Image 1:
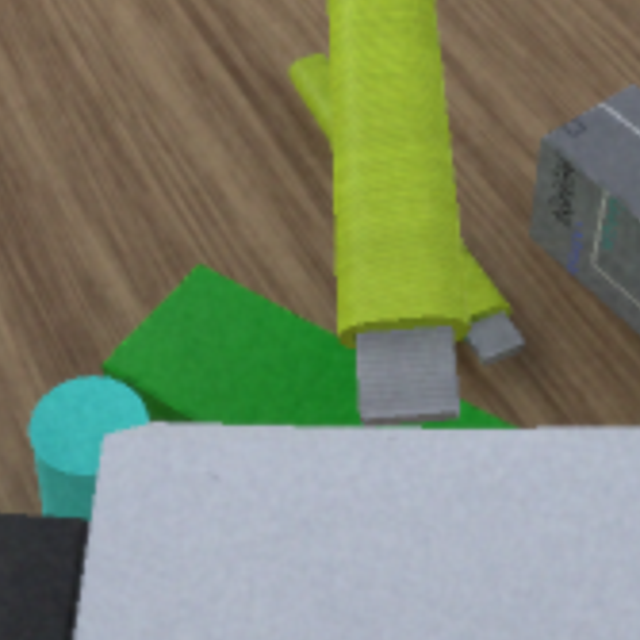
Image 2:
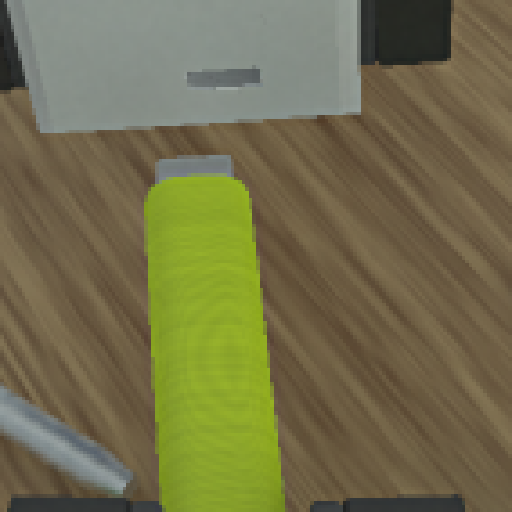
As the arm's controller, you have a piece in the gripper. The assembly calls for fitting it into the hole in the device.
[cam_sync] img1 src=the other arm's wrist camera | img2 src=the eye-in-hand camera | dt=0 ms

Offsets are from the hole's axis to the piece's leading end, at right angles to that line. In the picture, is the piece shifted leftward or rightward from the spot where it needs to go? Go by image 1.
It's shifted rightward.
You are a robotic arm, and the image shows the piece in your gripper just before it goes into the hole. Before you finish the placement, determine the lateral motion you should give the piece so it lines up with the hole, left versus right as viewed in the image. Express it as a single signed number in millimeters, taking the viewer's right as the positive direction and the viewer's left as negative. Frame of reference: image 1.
-3 mm
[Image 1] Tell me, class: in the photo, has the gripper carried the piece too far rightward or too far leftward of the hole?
It has carried it too far rightward.
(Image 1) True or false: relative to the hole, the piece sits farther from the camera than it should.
True
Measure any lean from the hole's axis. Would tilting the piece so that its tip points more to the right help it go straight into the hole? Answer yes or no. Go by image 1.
no
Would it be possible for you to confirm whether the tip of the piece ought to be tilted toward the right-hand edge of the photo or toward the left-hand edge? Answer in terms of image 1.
It ought to be tilted toward the left-hand edge.
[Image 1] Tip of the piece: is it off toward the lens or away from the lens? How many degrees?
Away from the lens, 13°
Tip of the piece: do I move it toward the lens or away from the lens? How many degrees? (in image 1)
Toward the lens, 13°
